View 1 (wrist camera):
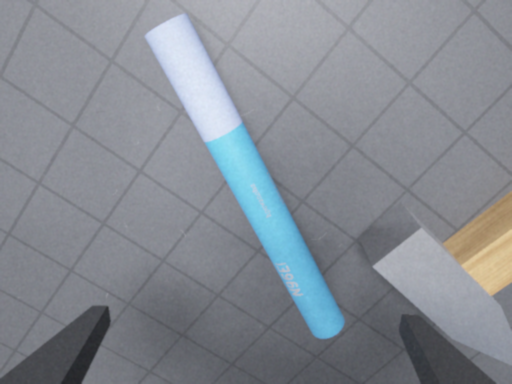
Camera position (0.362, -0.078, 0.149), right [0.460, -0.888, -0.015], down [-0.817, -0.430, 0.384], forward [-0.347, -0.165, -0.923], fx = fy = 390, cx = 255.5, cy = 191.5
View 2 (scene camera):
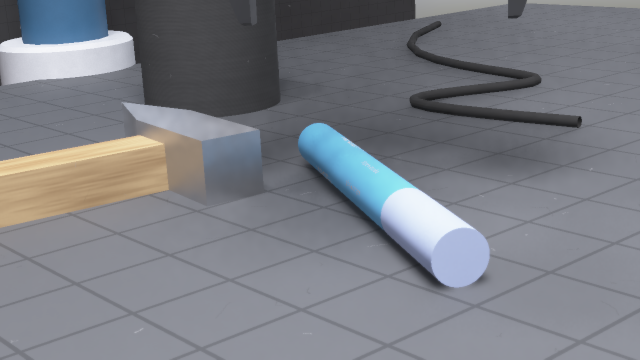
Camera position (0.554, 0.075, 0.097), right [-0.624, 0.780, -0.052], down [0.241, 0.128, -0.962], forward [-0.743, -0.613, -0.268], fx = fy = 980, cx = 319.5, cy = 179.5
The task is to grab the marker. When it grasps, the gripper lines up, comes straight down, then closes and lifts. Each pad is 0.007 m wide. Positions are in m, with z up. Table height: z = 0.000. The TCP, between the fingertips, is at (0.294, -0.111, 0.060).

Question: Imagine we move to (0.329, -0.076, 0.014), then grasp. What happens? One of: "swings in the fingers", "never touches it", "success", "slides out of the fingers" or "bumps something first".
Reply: slides out of the fingers

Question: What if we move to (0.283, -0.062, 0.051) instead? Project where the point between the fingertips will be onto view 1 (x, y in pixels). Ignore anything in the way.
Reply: (90, 258)

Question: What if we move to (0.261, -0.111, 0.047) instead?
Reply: (211, 358)

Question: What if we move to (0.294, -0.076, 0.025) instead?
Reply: (168, 212)
